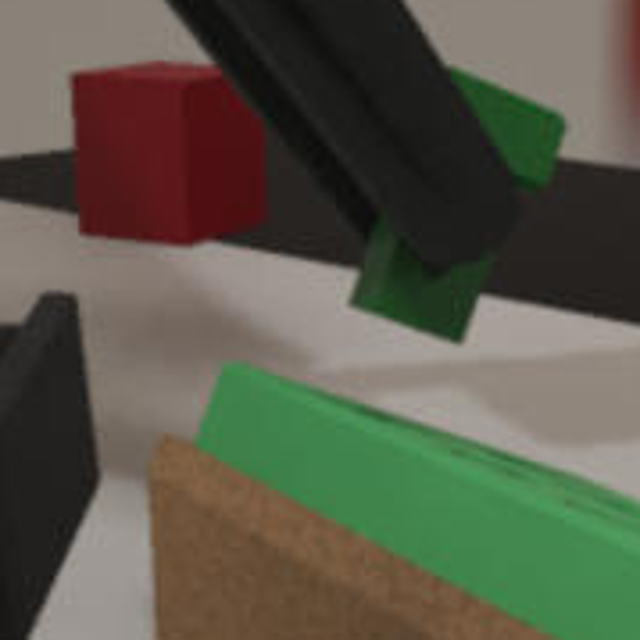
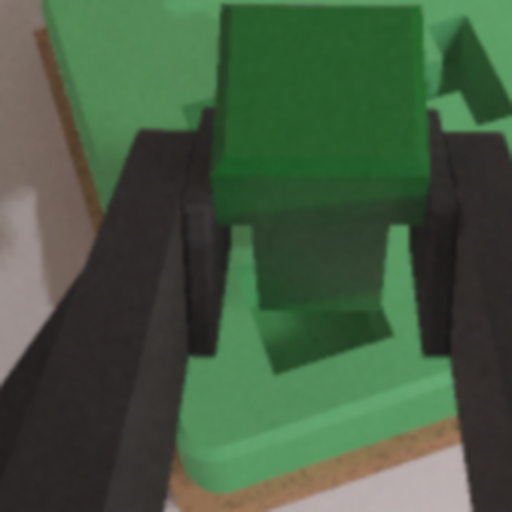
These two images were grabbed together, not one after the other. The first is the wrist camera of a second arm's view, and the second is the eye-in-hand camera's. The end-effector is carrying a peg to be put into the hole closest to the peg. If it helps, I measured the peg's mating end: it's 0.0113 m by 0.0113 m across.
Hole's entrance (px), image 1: (375, 415)
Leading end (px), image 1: (403, 325)
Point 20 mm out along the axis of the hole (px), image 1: (434, 254)
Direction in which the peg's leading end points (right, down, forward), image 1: [-0.34, 0.94, 0.03]
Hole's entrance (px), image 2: (313, 301)
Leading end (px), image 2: (320, 256)
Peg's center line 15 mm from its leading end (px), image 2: (320, 174)
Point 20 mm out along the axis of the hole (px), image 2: (313, 202)
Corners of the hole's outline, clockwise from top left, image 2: (234, 267), (350, 231), (394, 336), (274, 375)
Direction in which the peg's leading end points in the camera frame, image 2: [-0.02, 0.49, 0.87]
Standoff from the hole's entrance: 11 mm
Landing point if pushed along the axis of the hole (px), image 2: (319, 307)
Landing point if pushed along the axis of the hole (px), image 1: (371, 413)

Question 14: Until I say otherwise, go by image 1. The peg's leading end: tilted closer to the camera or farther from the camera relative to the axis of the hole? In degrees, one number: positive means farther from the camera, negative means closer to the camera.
0

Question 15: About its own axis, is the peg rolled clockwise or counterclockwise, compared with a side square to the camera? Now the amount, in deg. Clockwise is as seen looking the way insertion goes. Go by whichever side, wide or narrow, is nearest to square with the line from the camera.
17° counterclockwise

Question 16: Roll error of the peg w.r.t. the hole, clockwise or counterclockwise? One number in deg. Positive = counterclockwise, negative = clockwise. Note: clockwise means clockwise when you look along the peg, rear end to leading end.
-20

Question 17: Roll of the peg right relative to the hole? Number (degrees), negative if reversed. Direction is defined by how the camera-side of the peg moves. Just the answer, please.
-20
